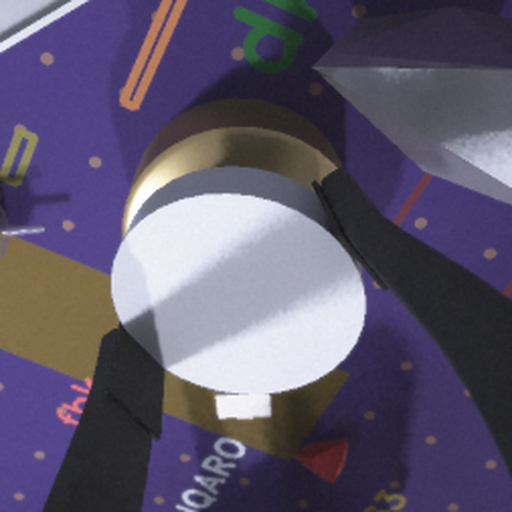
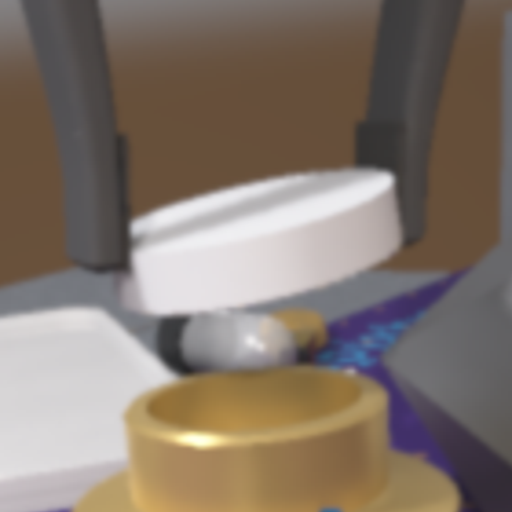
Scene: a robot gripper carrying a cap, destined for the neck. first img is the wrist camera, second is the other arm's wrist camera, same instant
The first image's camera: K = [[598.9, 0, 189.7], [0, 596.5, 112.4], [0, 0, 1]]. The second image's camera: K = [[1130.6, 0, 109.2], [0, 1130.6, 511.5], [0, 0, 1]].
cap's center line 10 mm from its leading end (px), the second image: [247, 220]
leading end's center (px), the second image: [256, 268]
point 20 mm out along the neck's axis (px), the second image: [246, 298]
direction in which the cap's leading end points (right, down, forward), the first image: [0.17, -0.41, 0.90]
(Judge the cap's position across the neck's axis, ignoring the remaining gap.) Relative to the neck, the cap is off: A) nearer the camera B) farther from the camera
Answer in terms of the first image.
A
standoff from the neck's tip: 23 mm
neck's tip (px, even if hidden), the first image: [241, 276]
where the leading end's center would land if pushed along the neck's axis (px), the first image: [237, 222]
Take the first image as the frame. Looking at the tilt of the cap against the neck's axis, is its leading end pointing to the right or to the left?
right
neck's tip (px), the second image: [252, 398]
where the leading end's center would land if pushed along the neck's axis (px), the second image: [262, 374]
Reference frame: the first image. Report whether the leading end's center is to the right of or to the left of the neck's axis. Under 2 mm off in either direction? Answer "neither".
neither
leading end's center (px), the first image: [238, 268]
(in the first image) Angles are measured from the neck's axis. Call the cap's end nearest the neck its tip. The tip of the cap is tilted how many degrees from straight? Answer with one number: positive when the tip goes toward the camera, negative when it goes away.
+4°
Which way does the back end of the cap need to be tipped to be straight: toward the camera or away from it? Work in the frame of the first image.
The back end needs to be tipped toward the camera.
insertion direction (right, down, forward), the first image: [0.06, -0.34, 0.94]
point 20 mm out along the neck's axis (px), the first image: [243, 321]
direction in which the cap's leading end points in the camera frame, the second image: [0.24, 0.89, 0.39]
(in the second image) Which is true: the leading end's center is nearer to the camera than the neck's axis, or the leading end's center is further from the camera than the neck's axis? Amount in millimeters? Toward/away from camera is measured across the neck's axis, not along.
further, 18 mm
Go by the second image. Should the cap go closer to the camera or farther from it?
Closer
